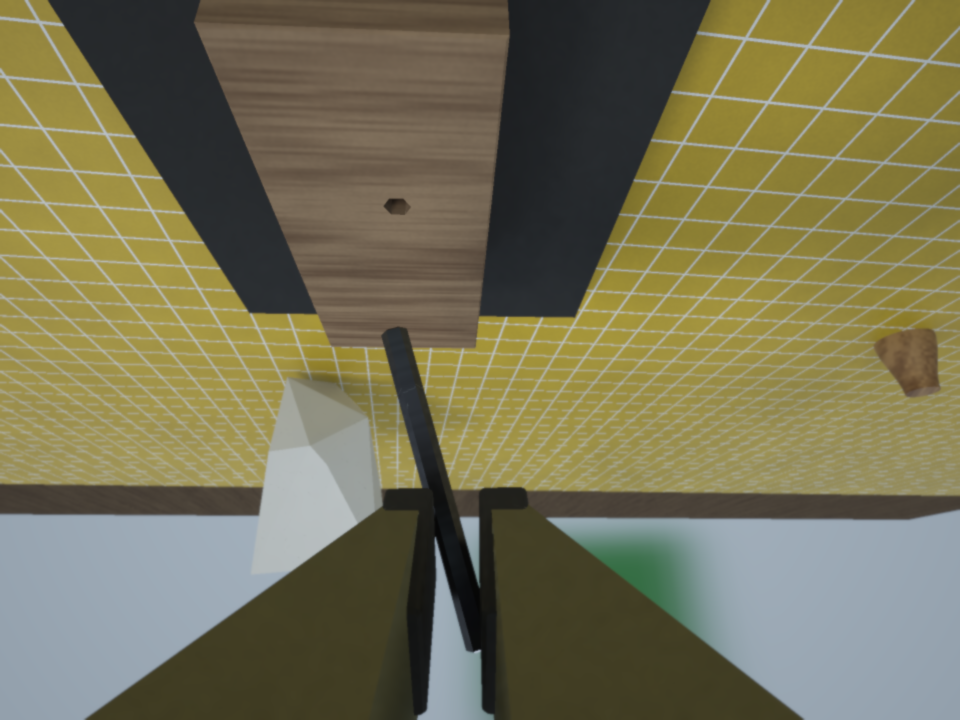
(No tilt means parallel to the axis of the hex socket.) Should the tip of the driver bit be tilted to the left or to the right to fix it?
The tip should be tilted to the right.
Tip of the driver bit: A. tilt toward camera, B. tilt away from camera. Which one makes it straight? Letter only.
B
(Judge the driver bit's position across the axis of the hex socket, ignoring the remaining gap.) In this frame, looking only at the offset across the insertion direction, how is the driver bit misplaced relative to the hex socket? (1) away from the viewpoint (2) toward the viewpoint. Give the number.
1
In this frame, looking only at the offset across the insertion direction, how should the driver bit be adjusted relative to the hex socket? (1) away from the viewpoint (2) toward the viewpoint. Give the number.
2
